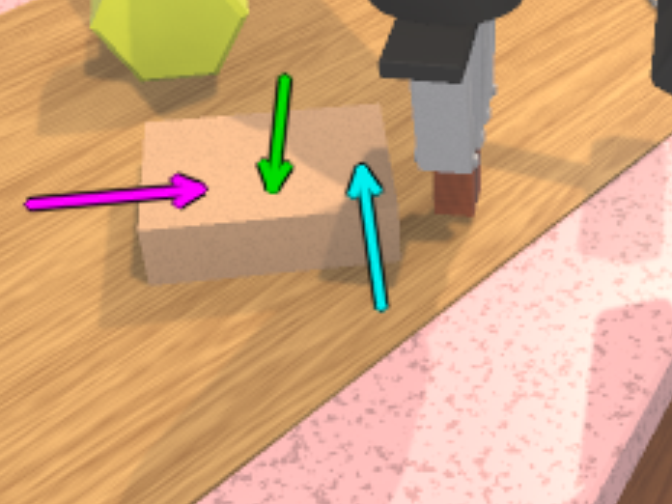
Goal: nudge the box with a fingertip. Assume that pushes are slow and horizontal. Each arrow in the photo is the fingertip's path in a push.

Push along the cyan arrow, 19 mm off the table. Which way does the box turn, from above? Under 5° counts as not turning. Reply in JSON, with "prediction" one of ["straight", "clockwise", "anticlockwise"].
{"prediction": "anticlockwise"}
